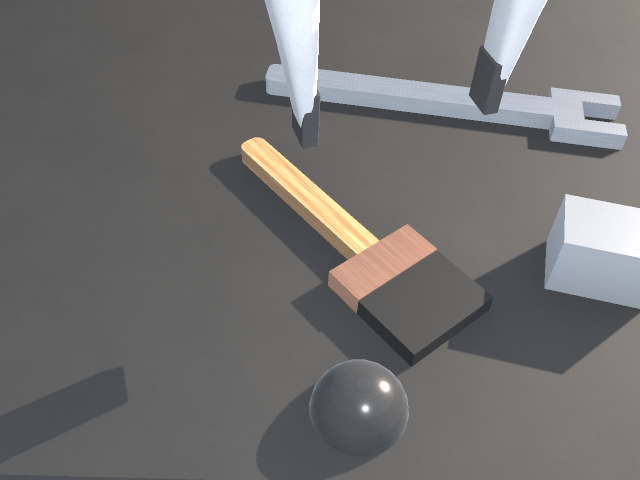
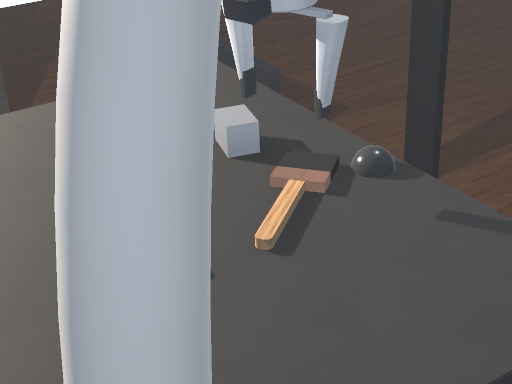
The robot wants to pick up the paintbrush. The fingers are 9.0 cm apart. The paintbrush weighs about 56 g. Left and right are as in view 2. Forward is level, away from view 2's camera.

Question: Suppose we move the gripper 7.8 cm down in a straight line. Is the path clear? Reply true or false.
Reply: true
